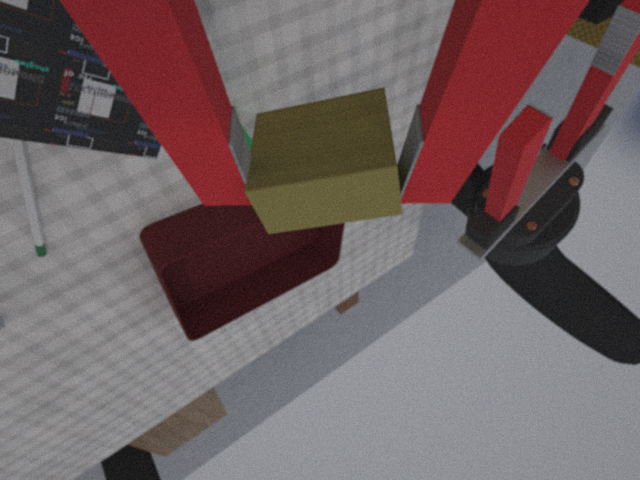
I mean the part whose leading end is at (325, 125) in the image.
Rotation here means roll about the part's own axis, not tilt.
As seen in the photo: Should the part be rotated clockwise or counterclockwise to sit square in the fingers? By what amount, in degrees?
Clockwise, 12 degrees
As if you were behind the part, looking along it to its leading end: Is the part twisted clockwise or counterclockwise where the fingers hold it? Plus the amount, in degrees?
Counterclockwise, 12 degrees
